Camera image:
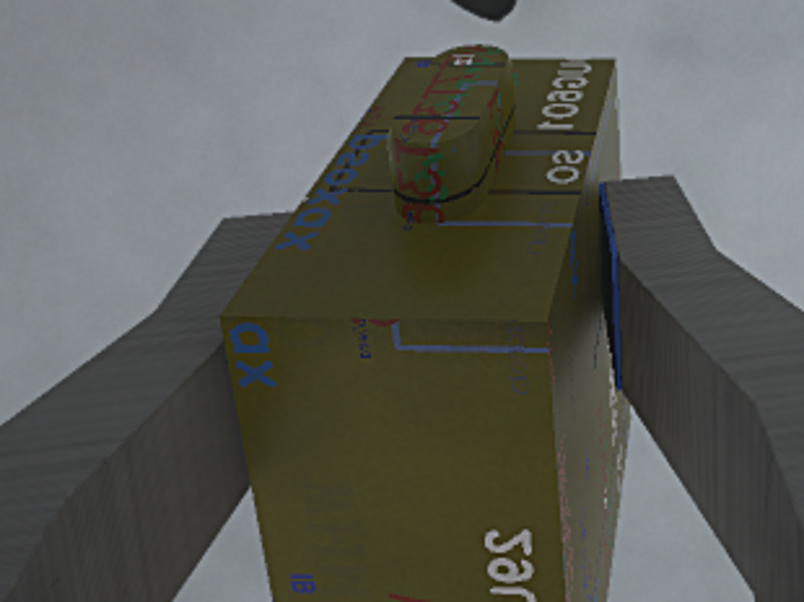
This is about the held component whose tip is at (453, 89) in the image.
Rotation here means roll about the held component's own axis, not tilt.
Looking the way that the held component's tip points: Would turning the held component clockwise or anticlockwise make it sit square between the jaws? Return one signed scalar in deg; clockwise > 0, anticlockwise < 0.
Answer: 12.9
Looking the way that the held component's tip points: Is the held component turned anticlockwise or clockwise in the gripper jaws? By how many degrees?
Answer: Anticlockwise, 12.9 degrees
